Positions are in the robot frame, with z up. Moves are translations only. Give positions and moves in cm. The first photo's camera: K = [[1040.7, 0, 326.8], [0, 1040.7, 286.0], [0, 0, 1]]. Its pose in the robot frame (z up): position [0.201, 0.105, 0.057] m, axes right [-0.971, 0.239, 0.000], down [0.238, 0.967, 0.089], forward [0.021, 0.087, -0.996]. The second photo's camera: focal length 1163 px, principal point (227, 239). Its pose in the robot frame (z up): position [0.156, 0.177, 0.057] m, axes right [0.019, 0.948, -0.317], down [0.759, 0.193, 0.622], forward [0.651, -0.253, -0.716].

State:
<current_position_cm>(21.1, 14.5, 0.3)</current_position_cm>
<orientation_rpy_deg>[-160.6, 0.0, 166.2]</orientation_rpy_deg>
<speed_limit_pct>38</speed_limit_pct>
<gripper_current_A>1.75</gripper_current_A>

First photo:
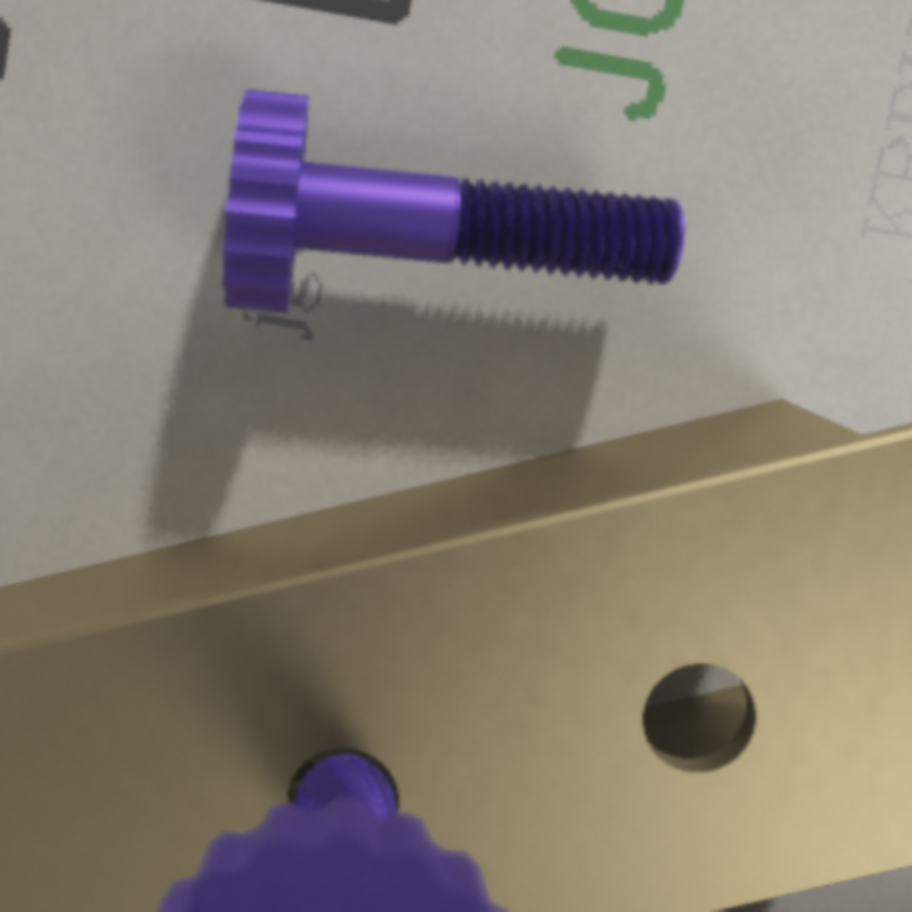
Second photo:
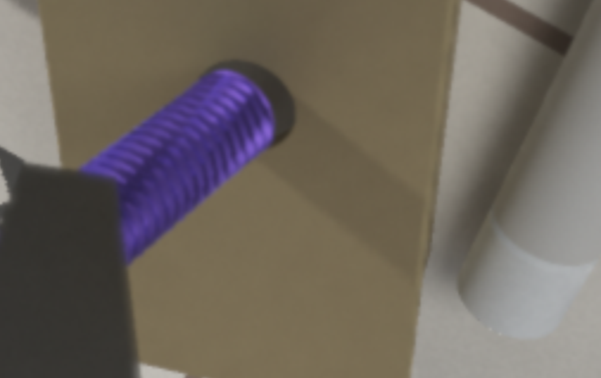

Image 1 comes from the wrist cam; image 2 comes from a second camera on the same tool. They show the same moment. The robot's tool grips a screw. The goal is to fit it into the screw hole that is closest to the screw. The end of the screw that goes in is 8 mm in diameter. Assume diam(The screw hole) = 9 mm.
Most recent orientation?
[-160.6, 0.0, 166.2]

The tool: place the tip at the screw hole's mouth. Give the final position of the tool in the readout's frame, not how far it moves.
(21.1, 14.5, 0.2)
